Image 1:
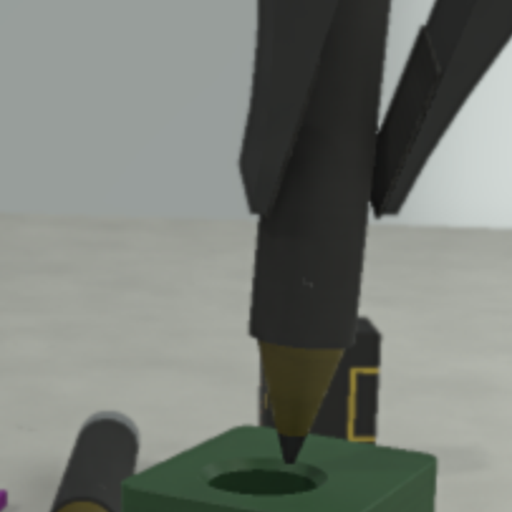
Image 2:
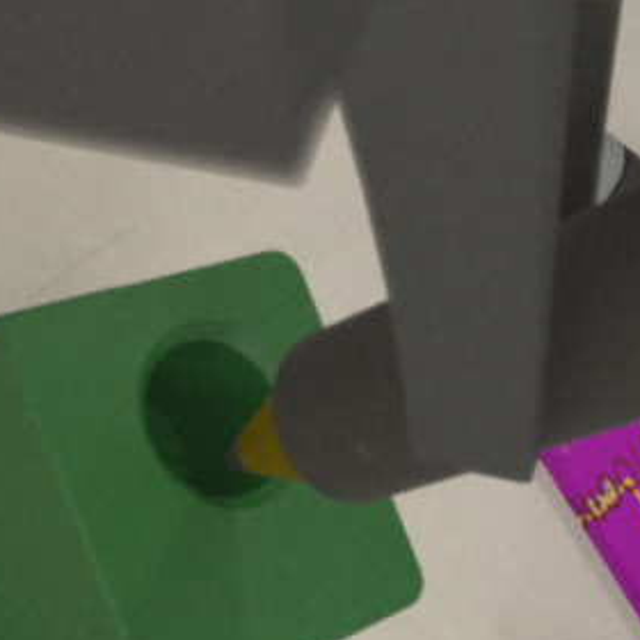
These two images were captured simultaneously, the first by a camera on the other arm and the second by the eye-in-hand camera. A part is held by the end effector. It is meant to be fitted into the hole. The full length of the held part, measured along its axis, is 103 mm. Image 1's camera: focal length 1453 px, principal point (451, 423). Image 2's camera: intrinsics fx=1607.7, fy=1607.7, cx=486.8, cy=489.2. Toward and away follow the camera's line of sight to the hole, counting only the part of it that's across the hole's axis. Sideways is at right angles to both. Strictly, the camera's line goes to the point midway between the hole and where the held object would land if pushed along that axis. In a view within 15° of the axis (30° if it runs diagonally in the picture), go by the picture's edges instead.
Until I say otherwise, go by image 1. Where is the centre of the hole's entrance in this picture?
(263, 475)

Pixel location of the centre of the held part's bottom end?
(289, 463)

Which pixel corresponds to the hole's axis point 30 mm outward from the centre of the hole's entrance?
(268, 297)

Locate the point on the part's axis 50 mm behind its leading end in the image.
(318, 165)

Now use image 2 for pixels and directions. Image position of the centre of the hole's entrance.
(224, 414)

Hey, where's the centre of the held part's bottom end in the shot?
(231, 459)

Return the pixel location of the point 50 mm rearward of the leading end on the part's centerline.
(542, 343)

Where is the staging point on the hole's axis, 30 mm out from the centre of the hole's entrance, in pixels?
(395, 330)

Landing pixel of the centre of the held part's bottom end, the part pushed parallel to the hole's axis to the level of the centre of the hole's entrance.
(225, 462)

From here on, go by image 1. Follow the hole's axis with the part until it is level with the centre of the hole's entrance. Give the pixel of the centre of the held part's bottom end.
(289, 470)

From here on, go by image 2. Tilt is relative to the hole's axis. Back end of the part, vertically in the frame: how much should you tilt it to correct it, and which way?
2°, up

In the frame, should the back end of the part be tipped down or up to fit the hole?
up

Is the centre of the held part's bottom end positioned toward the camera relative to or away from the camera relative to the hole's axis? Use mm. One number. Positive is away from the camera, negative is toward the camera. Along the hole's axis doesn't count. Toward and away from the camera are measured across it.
-3

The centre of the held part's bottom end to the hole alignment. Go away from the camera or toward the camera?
Away

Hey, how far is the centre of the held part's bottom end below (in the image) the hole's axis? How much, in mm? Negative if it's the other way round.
5

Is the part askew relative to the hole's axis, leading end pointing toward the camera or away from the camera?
Away
